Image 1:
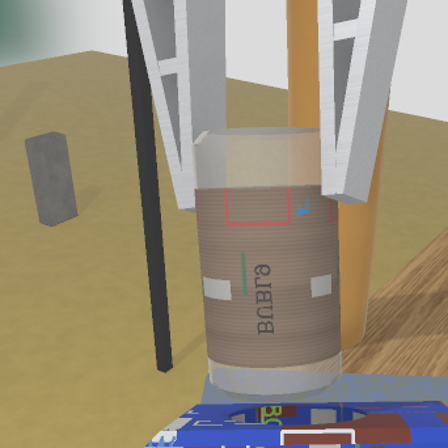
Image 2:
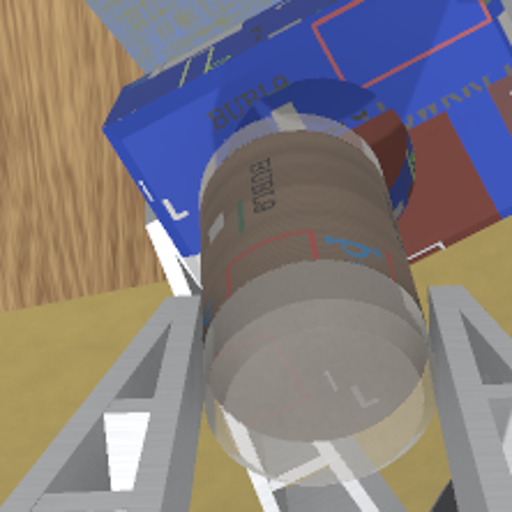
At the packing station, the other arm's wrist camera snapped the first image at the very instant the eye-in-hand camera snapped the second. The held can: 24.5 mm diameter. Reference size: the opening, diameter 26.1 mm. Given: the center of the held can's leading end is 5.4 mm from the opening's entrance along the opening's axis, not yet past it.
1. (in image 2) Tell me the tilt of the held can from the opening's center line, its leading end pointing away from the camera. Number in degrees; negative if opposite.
-10

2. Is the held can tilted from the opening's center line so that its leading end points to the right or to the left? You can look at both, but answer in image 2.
left

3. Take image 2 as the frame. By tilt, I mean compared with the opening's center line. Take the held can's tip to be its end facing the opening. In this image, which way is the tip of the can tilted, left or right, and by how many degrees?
Left, 4 degrees

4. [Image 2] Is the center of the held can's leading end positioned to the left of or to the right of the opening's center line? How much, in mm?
4.1 mm left

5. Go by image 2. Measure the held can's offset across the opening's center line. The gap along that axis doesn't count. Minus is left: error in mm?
-4.1 mm
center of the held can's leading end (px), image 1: (276, 385)
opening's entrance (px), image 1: (297, 414)
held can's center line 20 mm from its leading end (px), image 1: (271, 278)
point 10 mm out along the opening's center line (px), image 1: (296, 360)
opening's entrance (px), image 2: (321, 170)
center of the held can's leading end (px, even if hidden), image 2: (291, 189)
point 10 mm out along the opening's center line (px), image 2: (322, 195)
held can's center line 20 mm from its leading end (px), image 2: (304, 273)
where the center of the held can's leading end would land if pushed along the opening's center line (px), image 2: (291, 175)
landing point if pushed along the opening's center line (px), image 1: (277, 413)

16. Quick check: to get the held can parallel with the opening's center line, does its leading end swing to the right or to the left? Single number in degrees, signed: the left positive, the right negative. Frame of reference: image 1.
1

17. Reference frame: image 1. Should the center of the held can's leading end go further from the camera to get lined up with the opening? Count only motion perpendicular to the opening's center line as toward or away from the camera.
no

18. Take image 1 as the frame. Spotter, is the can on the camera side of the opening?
No
